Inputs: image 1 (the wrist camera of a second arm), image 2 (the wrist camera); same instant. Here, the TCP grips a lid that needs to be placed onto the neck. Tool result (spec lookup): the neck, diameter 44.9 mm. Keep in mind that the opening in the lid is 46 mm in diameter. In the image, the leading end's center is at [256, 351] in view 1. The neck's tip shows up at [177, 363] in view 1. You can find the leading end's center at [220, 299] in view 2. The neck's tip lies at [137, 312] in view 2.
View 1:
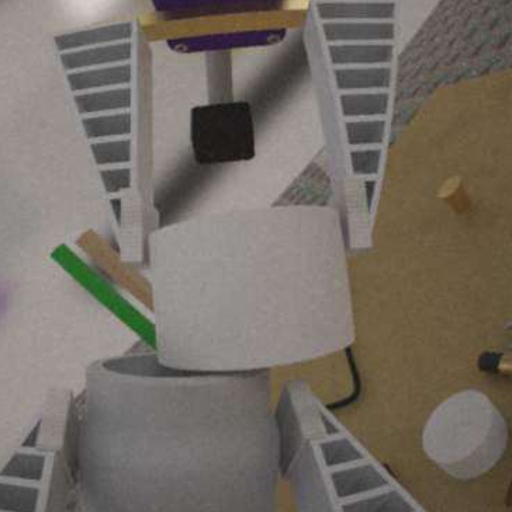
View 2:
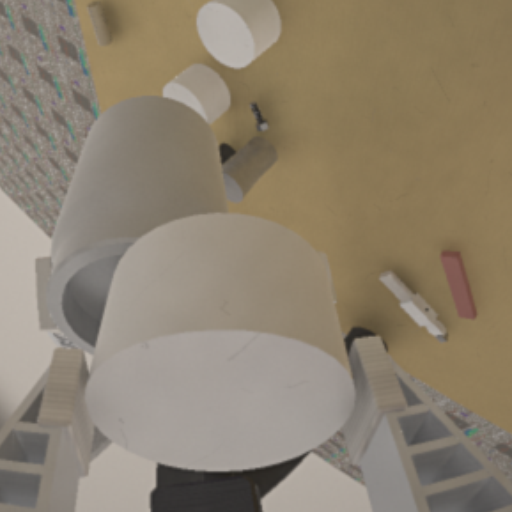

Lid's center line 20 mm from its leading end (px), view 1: [249, 274]
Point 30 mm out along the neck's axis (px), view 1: [175, 243]
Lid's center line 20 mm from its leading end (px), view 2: [220, 367]
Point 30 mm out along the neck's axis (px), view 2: [129, 416]
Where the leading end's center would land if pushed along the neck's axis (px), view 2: [219, 294]
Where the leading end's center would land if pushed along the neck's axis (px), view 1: [256, 358]

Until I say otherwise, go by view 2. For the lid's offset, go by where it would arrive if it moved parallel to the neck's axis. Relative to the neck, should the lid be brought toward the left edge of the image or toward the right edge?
It should be brought toward the left edge.

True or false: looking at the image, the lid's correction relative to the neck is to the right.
False

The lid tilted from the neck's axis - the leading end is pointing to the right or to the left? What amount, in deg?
4 deg right

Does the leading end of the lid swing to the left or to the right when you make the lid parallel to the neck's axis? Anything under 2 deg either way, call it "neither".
Left

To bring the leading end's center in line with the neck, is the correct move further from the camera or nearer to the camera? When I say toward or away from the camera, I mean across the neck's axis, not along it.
Further
